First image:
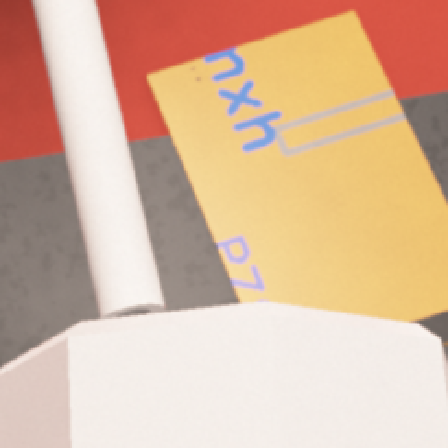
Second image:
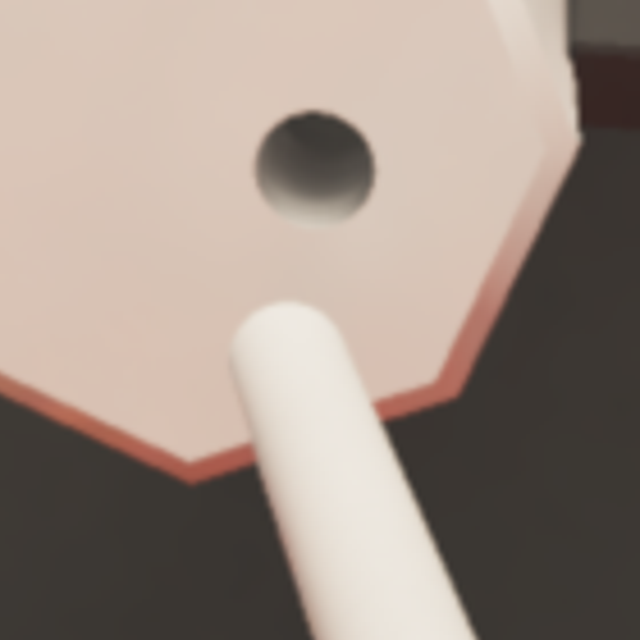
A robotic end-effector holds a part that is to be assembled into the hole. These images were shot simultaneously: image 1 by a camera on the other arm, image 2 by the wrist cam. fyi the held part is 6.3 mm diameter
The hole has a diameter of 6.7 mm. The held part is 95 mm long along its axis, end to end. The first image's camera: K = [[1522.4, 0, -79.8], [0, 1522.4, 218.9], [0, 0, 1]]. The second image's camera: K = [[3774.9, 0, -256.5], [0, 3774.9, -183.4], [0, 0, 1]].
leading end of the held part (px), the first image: [132, 314]
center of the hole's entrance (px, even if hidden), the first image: [141, 373]
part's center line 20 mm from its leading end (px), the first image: [91, 128]
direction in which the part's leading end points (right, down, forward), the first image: [0.16, 0.92, -0.36]
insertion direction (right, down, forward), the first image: [-0.01, 0.93, -0.36]
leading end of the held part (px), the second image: [287, 360]
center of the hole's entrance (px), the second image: [314, 169]
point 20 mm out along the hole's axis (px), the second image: [295, 256]
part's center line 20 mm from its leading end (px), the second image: [332, 478]
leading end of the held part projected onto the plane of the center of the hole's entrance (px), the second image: [295, 321]
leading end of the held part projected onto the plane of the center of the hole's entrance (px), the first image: [136, 397]
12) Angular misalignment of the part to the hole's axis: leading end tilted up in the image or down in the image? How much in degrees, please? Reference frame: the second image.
1° up
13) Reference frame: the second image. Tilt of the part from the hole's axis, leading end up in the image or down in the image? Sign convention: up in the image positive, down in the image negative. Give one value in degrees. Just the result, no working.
+1
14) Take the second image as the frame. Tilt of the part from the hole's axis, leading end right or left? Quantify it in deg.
9° left
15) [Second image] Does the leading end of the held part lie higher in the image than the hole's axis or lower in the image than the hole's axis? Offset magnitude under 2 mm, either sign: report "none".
lower
